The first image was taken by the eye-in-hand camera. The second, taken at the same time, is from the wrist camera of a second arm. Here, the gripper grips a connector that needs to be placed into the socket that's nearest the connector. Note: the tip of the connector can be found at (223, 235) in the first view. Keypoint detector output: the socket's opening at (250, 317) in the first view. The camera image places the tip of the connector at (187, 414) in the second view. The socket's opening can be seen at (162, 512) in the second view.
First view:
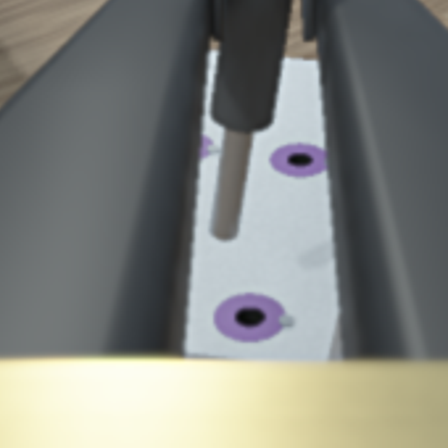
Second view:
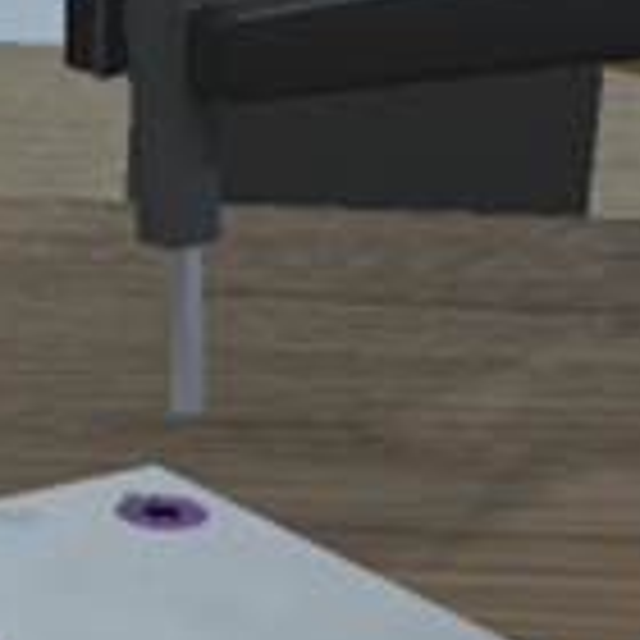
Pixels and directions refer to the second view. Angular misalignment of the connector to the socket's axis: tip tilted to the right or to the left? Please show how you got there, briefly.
Tip at (187, 414)
30 mm back along its center line: (173, 118)
If it were straight, that would be at (205, 123)
The difference has a component of 32.7 px to the left
At about 10.24 px/mm, that's 32.7 / 10.24 = 3.2 mm
Its tail end leans asin(3.2 / 30) = 6° that way, so its tip points to the right
=> Right

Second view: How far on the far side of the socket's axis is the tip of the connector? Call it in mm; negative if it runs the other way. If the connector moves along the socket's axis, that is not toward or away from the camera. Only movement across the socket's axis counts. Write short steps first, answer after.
The second view: tip at (187, 414), socket at (162, 512)
The first view: tip at (223, 235), socket at (250, 317)
Let g be the gap along the axis, d the offset away from the second view's camera, and s the offset to the right in the second view
s ≈ 2.0 mm
In the second view it looks 10.0 mm out along the axis: 0.93 g + 0.37 d = 10.0
In the first view it looks 10.1 mm out along the axis: 0.78 g - 0.49 d - 0.39 s = 10.1
Solving: g = 12.0 mm, d = -3.1 mm
=> -3.1

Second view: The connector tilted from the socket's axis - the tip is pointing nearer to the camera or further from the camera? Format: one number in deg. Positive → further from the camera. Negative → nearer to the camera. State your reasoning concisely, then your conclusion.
If it were straight, the connector would be seen about 71° from end-on
It's seen about 76° from end-on
Its tail end leans 76 - 71 = 5° further from the camera, so its tip points nearer to the camera
=> -5
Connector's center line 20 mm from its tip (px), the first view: (243, 101)
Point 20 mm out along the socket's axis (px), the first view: (249, 187)
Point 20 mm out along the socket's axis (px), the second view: (173, 328)
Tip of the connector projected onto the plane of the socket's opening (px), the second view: (180, 524)
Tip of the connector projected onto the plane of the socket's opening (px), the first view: (224, 311)

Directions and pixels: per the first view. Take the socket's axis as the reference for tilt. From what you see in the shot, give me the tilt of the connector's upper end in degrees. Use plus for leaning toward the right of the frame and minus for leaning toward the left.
8°
